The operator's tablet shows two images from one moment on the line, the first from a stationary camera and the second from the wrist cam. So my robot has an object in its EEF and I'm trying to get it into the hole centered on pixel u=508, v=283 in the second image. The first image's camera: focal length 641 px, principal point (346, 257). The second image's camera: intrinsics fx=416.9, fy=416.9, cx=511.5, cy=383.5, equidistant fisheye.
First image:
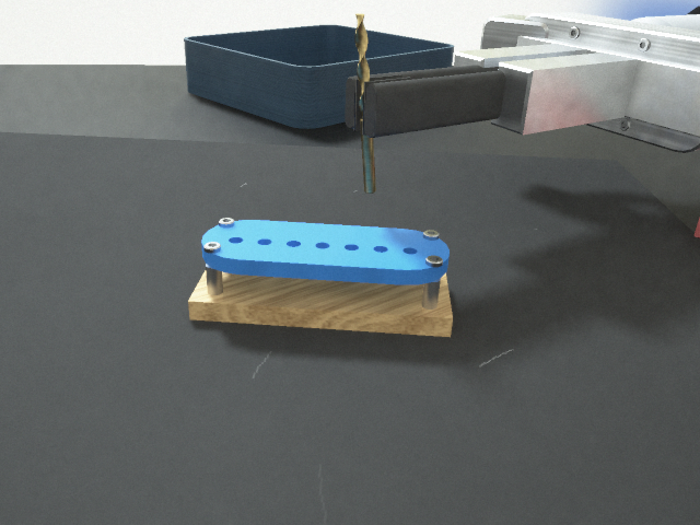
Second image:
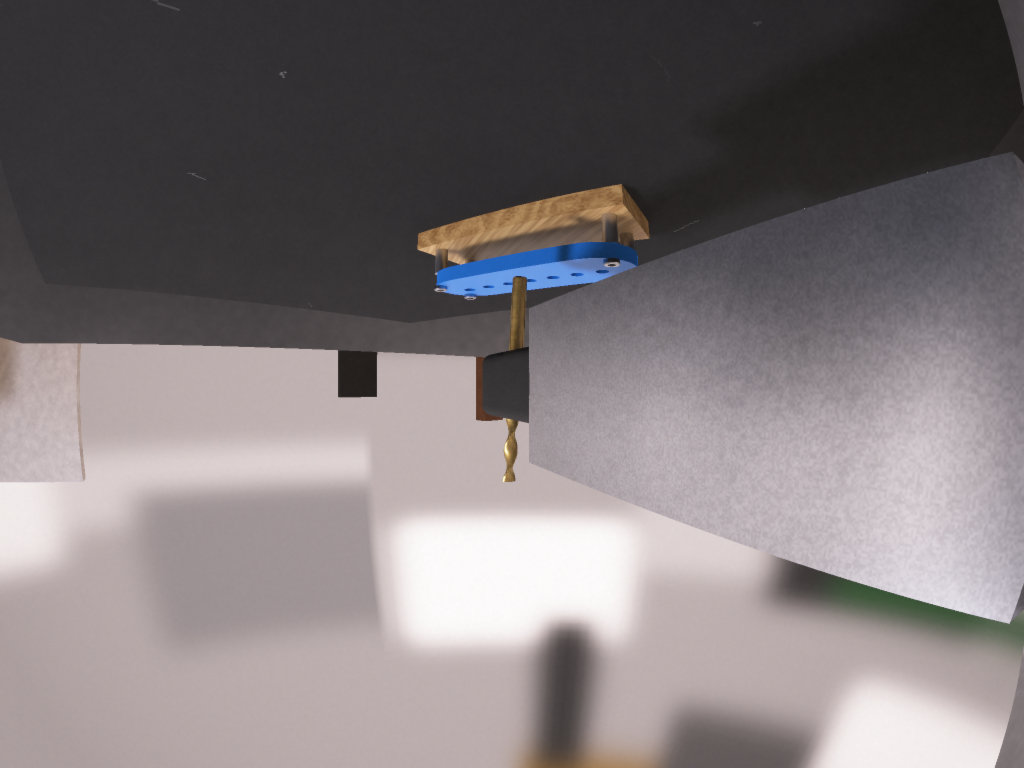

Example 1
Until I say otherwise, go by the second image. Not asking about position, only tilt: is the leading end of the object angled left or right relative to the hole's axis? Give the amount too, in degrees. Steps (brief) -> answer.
Leading end at (520, 277)
50 mm back along its center line: (510, 448)
If it were straight, that would be at (520, 453)
The difference has a component of 9.5 px left
At about 3.47 px/mm, that's 9.5 / 3.47 = 2.7 mm
Its tail end leans asin(2.7 / 50) = 3° that way, so its leading end points right
Final answer: right, 3 deg
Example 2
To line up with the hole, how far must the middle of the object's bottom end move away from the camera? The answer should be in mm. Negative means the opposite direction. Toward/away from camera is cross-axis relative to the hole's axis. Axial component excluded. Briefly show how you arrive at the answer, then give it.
The second image: leading end at (520, 277), hole at (508, 283)
The first image: leading end at (370, 191), hole at (293, 243)
Let g be the gap along the axis, d the offset away from the second image's camera, and s the offset to the right in the second image
s ≈ 3.6 mm
In the second image it looks -2.0 mm out along the axis: 0.97 g + 0.24 d = -2.0
In the first image it looks 27.2 mm across the axis (right is positive): -0.64 d + 0.77 s = 27.2
Solving: g = 7.4 mm, d = -38.2 mm
Final answer: 38.2
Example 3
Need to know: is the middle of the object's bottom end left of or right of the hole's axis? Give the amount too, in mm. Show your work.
Leading end at (520, 277), hole at (508, 283)
Gap along the axis ≈ 7.4 mm
Pushed straight in, it lands at (520, 252)
Its miss has a component of 10.9 px right
Scale that way ≈ 3.0 px/mm
Offset = 10.9 / 3.0 = 3.6 mm
Final answer: right, 3.6 mm
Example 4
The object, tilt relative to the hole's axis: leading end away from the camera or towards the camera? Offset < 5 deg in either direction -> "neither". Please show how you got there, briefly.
If it were straight, the object would be seen about 75° from end-on
It's seen about 82° from end-on
Its tail end leans 82 - 75 = 7° away from the camera, so its leading end points towards the camera
Final answer: towards
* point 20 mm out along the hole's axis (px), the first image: (293, 184)
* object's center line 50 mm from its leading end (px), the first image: (361, 47)
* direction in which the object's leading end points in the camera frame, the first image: [0.07, 0.86, 0.50]
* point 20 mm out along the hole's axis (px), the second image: (508, 336)
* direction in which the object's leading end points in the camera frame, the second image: [0.05, -0.99, -0.11]
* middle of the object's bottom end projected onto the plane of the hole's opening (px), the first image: (369, 210)
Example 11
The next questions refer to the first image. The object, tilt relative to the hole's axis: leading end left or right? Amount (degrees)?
right, 6 deg
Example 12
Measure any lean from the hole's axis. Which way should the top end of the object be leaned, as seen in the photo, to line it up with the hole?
Right
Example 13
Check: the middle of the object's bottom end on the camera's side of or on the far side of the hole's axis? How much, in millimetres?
far side, 29.0 mm
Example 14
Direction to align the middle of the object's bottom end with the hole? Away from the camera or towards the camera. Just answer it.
towards
